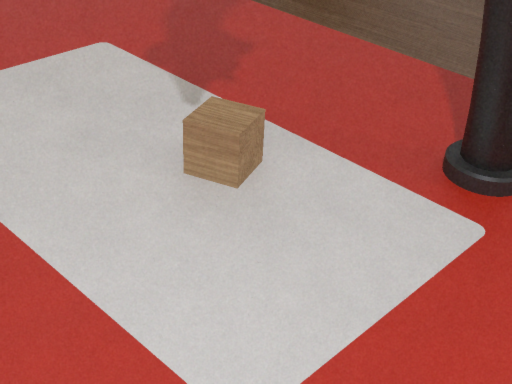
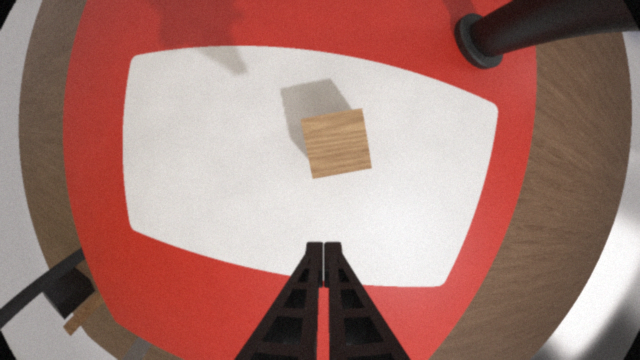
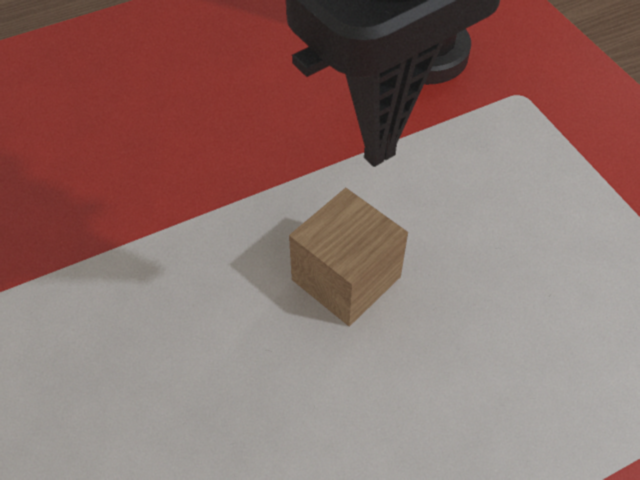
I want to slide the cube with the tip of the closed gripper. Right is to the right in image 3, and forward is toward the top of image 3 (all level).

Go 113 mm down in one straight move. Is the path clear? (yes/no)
yes
